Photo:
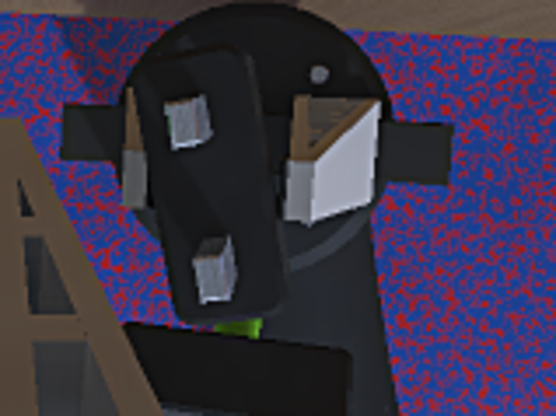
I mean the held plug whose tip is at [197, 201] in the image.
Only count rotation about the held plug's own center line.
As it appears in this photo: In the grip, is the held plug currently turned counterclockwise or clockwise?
Counterclockwise
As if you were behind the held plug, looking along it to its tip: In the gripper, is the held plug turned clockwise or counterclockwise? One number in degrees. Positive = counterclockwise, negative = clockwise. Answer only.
-14
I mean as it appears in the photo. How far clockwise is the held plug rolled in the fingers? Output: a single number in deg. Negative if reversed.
-14
